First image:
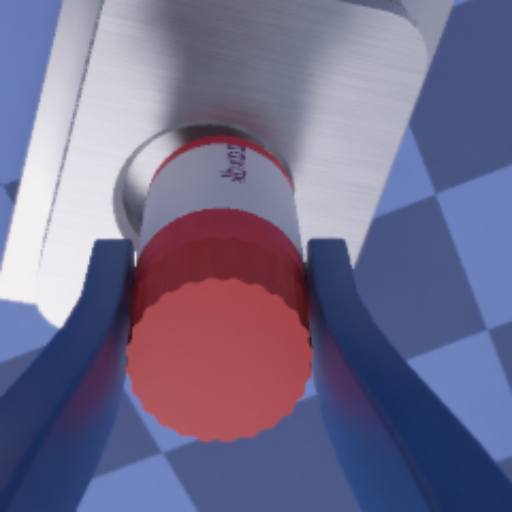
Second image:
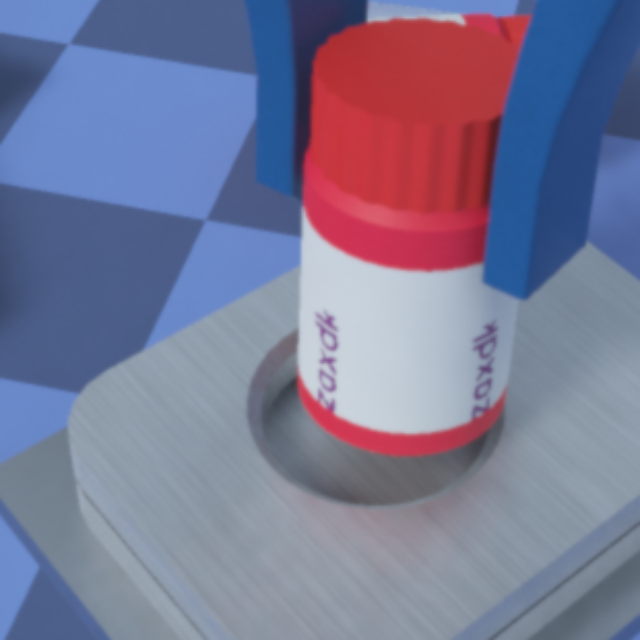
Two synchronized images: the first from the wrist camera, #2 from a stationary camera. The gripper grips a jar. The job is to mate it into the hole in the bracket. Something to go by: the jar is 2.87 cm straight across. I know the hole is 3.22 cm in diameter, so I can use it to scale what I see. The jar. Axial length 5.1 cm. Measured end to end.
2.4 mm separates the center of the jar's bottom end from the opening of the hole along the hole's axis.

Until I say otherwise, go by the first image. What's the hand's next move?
Swing the jar's back end 3° right and 8° farther from the camera, pivoting on its leading end. Move the jar 3.2 mm left and 1.3 mm farther from the camera. Then slide it straight in.

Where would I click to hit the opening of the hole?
x=204, y=200

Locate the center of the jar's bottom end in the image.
x=220, y=200

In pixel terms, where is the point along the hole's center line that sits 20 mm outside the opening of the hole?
x=210, y=264

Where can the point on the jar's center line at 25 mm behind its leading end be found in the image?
x=220, y=266

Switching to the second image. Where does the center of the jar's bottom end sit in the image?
x=401, y=394

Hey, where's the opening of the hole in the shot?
x=376, y=402

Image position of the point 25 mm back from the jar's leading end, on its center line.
x=413, y=247

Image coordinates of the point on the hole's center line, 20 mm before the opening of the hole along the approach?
x=381, y=302

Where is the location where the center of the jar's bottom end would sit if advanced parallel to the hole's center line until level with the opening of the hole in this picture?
x=400, y=405

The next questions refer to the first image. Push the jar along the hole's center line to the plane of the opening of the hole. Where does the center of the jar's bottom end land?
x=219, y=193

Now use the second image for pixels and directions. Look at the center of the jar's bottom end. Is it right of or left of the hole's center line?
Right

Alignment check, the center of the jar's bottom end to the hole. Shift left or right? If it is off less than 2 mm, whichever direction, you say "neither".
Left
